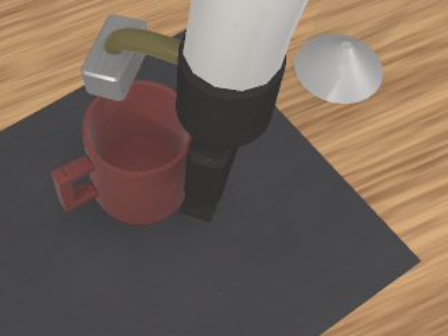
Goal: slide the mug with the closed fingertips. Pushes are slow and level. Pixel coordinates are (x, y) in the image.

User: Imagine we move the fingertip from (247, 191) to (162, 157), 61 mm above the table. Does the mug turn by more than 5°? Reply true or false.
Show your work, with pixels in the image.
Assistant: In the image, it goes mostly left.
The center of mass is at (132, 161). Projected to the push's height, it's at (131, 143).
The push's line passes through the center of mass.
Pushing left, through the center of mass, slides it with almost no turn.
Answer: false
